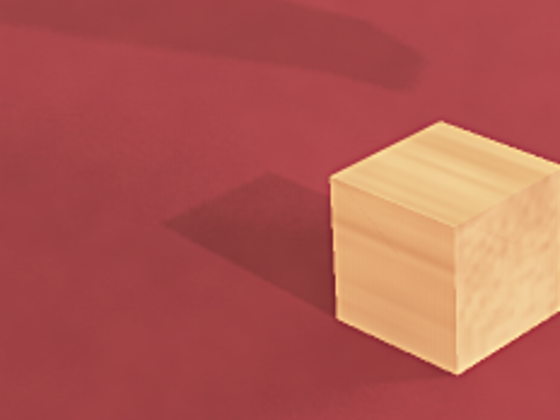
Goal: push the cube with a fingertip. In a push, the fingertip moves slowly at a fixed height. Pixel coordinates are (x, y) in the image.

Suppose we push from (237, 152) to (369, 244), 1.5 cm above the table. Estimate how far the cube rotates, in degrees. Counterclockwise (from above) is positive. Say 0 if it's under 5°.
55
